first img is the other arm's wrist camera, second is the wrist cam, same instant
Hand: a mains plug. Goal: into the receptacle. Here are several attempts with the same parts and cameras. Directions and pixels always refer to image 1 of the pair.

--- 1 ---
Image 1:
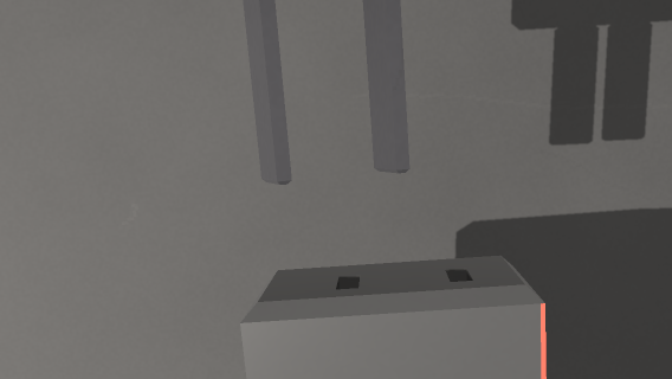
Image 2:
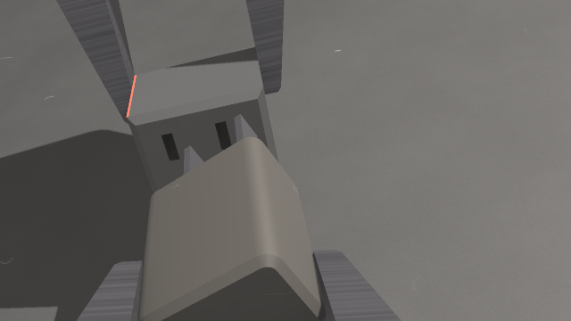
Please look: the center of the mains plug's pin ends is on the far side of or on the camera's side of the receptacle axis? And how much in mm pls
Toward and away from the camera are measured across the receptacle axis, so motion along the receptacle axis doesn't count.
camera's side, 5.7 mm
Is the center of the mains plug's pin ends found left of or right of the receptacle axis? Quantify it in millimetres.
left, 6.6 mm
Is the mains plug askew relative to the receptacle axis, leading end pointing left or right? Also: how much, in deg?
0.0°
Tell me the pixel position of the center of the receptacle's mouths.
x=403, y=278
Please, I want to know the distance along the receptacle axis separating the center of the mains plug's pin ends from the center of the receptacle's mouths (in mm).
12.3 mm

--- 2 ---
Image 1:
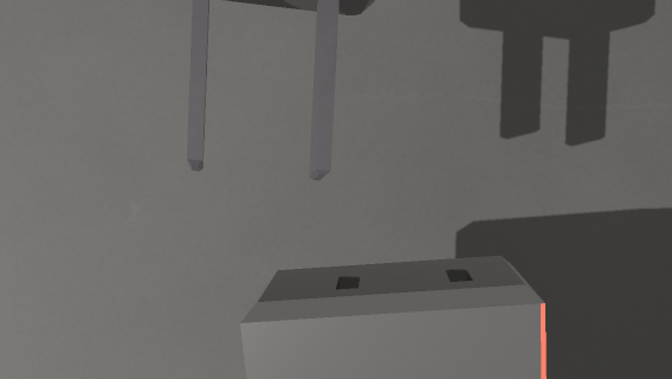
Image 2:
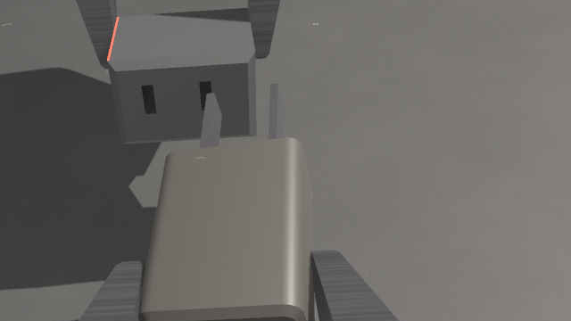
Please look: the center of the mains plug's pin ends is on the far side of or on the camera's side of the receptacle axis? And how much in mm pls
camera's side, 5.6 mm
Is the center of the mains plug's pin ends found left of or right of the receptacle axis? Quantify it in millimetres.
left, 14.8 mm
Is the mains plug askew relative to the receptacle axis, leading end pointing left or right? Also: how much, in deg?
left, 7.5°
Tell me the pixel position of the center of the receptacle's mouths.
x=403, y=278
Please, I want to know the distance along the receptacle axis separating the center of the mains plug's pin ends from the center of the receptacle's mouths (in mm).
13.4 mm

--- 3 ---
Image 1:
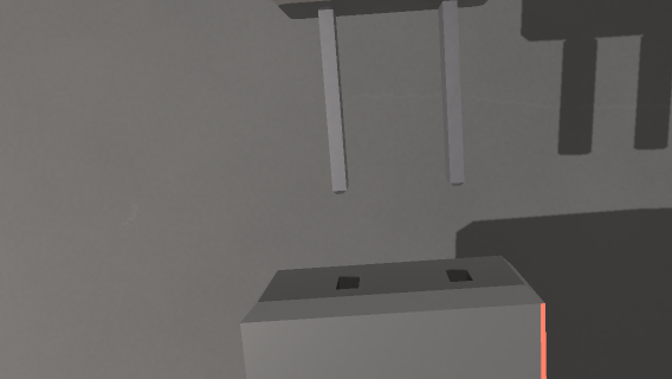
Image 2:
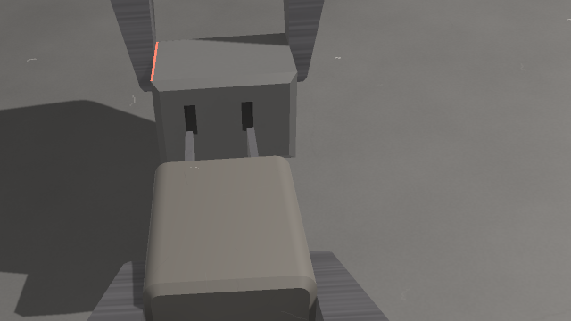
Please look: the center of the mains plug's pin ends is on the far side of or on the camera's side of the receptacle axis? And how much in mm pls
0.0 mm
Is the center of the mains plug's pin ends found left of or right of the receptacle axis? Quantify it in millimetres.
0.0 mm
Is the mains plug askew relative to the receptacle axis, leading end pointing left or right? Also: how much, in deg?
0.0°
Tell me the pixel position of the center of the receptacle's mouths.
x=403, y=278
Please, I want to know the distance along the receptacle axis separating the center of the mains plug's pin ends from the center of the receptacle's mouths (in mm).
10.3 mm

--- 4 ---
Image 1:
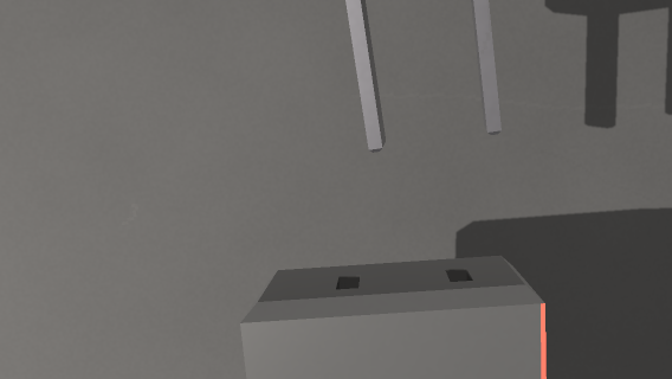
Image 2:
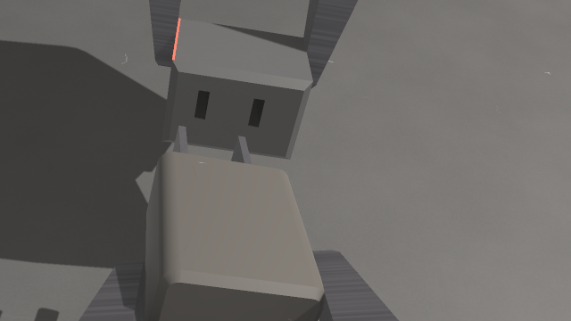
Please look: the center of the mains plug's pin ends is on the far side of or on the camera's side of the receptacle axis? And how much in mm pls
far side, 0.3 mm
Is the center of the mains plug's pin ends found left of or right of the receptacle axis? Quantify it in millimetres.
right, 4.4 mm
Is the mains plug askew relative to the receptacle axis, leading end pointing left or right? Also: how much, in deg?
right, 4.7°
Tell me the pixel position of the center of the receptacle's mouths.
x=403, y=278
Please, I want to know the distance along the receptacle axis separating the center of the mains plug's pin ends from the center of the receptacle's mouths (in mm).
15.2 mm

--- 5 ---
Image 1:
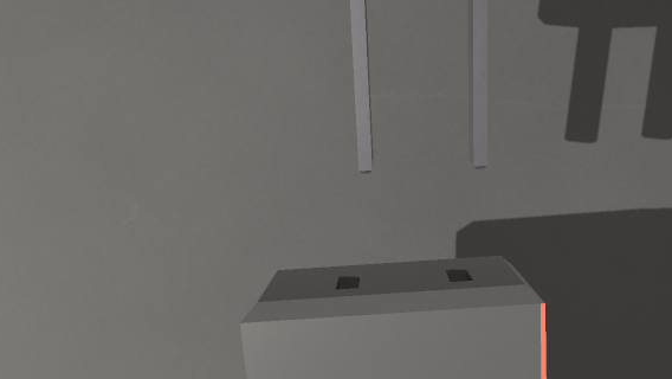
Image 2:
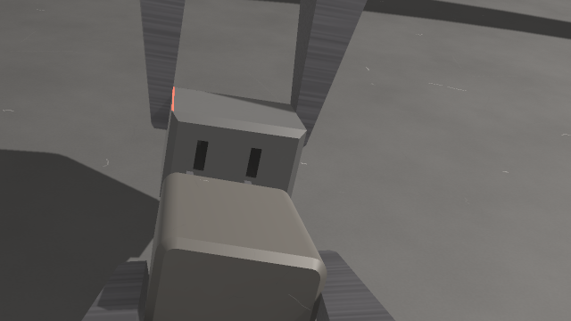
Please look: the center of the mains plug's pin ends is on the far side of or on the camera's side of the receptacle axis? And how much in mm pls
far side, 3.1 mm
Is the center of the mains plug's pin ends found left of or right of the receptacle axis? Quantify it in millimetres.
right, 2.8 mm
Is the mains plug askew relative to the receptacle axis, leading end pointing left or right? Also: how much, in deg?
left, 1.5°
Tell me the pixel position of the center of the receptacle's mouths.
x=403, y=278
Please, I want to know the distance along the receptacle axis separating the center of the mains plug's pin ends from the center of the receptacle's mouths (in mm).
12.1 mm

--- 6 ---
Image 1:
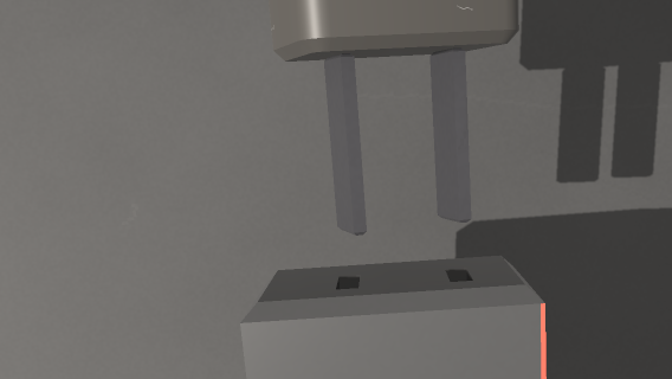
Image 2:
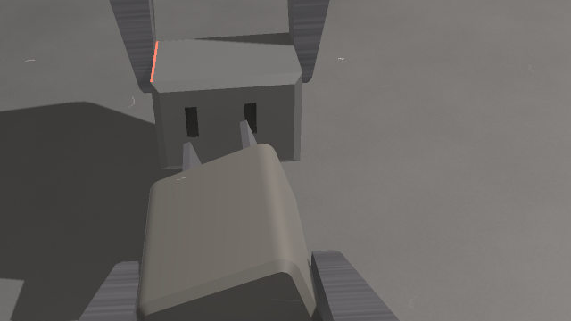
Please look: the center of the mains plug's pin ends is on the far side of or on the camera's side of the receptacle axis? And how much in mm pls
far side, 2.3 mm
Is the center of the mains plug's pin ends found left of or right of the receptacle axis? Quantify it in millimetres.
right, 0.4 mm
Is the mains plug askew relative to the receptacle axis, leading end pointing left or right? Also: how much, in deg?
0.0°
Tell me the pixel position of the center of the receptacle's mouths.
x=403, y=278
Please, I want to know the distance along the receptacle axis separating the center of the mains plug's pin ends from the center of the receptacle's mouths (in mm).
5.7 mm
